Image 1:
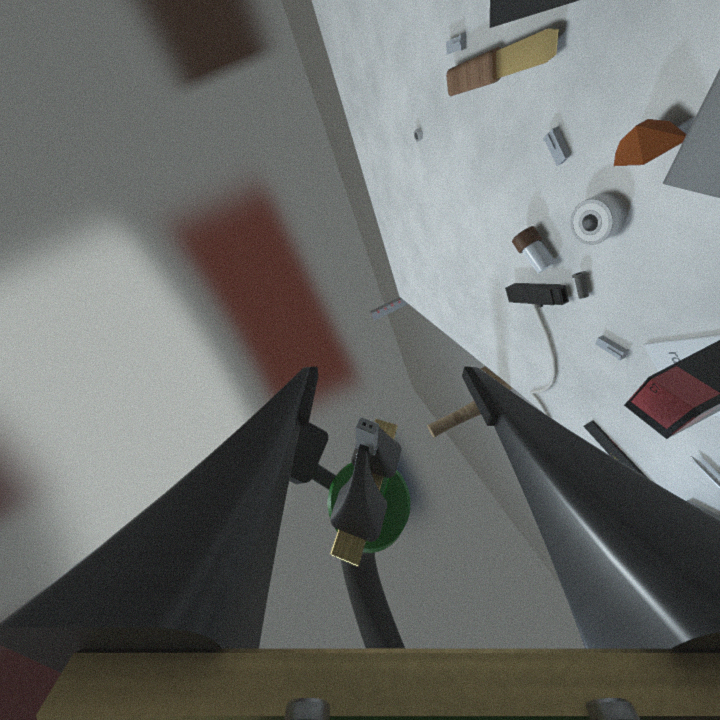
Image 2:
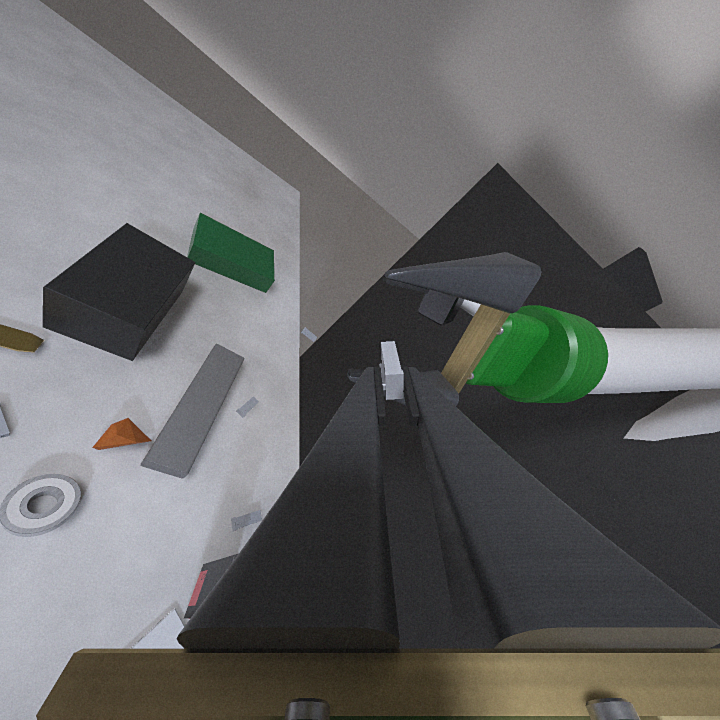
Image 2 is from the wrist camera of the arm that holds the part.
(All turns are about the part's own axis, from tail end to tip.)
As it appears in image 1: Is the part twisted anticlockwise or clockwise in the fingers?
clockwise
